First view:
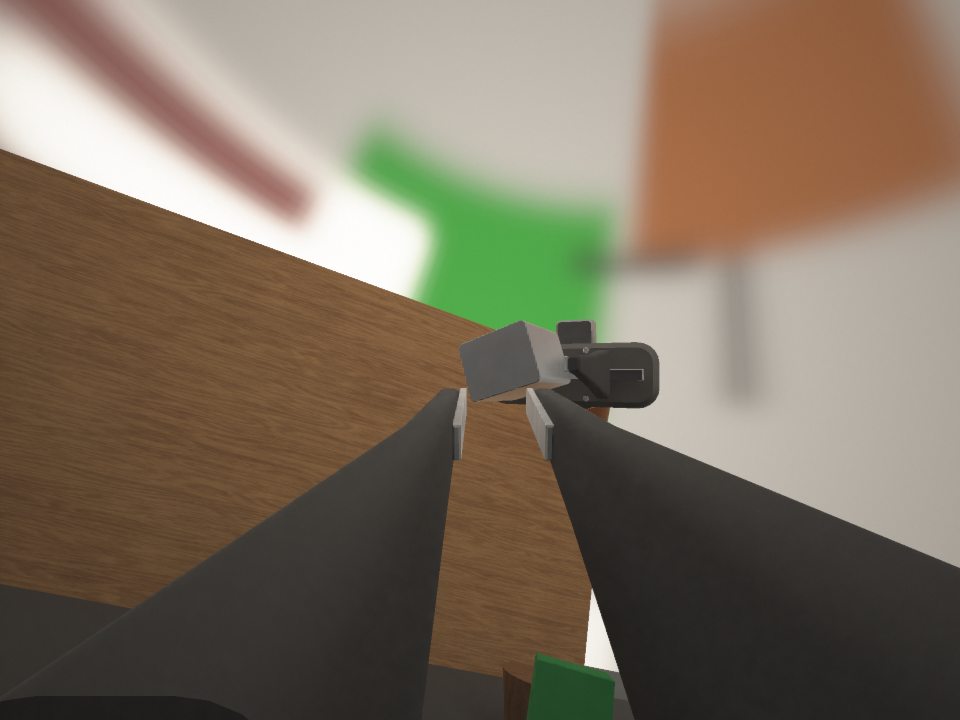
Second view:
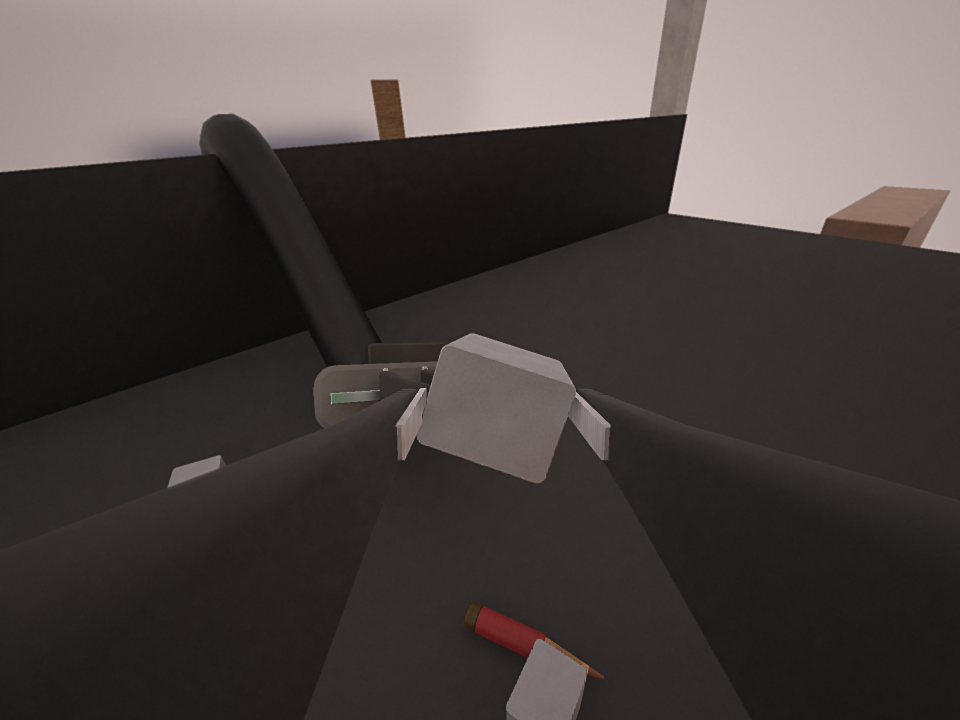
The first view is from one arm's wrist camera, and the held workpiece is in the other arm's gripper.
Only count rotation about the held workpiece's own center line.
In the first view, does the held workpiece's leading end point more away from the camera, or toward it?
toward

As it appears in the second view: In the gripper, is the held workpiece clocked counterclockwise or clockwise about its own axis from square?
clockwise
